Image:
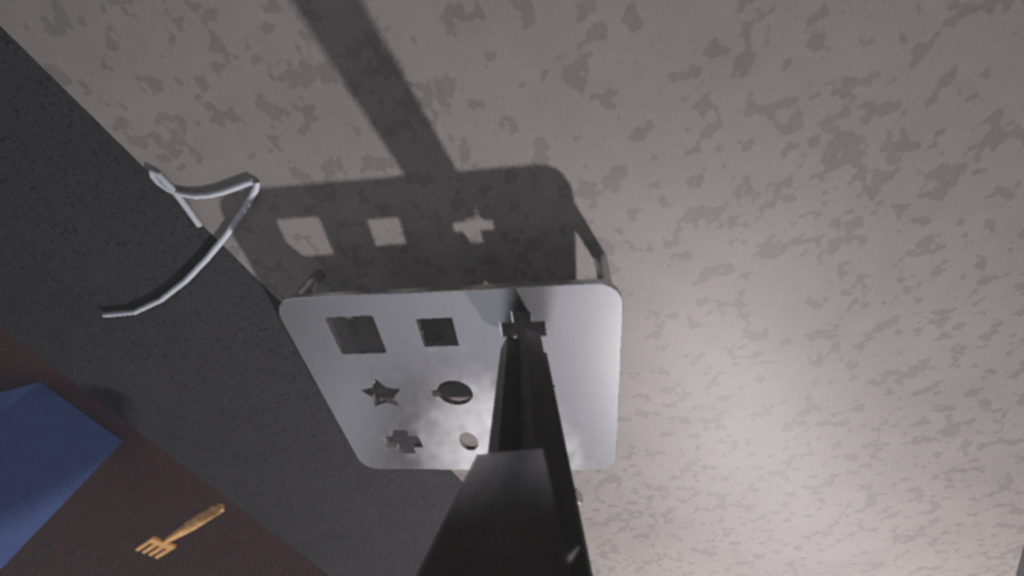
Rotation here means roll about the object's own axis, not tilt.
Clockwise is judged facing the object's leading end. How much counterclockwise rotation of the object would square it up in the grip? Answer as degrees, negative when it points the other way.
-31

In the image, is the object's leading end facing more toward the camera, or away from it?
Away
